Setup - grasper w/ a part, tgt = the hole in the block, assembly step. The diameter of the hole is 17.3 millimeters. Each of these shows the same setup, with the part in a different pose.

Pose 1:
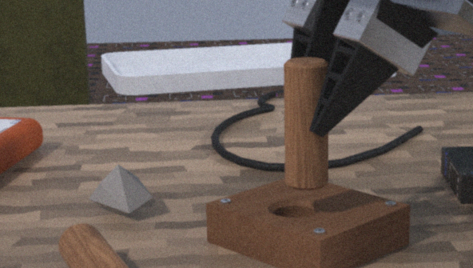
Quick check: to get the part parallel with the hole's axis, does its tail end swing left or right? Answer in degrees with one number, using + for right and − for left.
0
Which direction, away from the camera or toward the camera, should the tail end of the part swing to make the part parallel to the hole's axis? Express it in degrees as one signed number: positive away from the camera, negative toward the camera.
0
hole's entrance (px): [294, 208]

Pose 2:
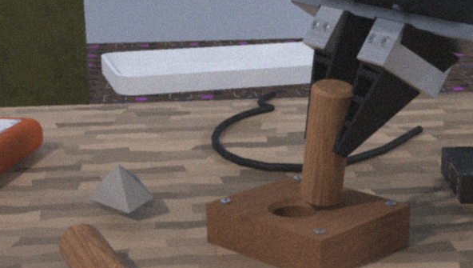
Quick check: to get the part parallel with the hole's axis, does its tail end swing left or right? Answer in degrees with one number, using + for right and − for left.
-6
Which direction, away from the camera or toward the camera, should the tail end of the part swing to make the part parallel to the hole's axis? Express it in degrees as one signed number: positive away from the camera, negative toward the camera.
10
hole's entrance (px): [294, 208]

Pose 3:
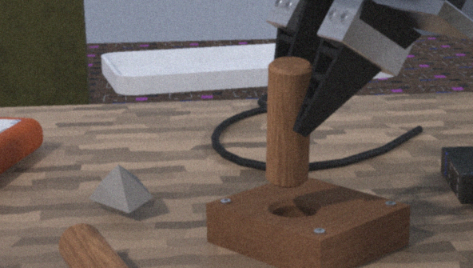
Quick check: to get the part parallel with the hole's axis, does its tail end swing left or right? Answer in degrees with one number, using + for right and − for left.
-2
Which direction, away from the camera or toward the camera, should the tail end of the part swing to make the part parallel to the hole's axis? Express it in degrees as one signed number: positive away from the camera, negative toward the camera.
10
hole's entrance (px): [294, 208]

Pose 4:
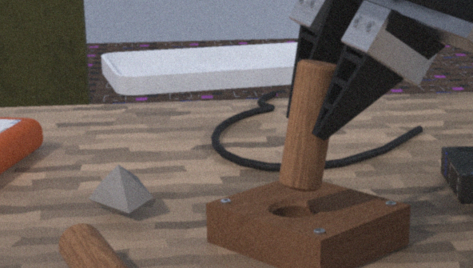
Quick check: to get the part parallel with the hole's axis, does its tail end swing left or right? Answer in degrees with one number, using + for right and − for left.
-9
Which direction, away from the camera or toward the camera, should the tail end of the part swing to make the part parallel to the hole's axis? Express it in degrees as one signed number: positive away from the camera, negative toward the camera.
-4
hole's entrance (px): [294, 208]

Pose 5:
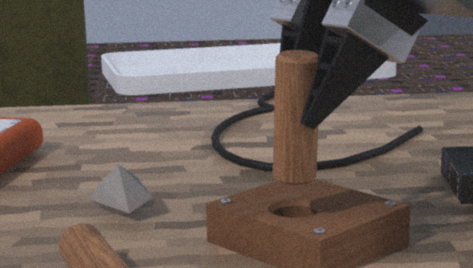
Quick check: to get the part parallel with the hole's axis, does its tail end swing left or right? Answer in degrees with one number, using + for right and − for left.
-2
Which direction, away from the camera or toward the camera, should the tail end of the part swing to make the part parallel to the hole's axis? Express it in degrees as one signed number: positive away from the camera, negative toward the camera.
4
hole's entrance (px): [294, 208]

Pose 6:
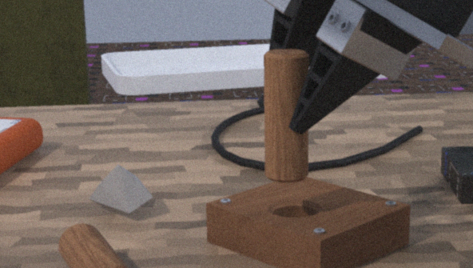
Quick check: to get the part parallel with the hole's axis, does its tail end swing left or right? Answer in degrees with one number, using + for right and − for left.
0
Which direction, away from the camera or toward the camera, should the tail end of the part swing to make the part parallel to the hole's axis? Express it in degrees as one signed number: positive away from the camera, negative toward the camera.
-1
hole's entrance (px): [294, 208]

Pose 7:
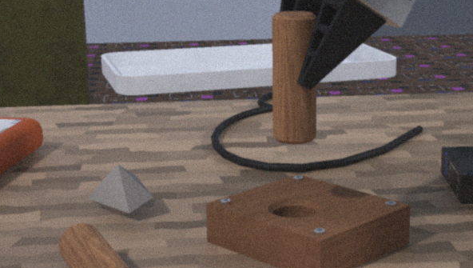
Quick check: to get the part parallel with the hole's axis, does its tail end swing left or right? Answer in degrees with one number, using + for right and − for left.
0
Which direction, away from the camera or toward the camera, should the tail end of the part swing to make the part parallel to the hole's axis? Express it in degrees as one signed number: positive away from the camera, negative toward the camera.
0
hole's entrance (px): [294, 208]

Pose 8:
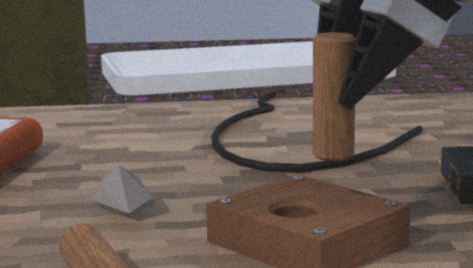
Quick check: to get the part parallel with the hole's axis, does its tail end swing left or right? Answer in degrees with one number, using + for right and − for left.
0
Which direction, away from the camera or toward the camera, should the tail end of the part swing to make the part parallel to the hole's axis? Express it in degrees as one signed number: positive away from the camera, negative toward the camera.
0
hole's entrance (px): [294, 208]
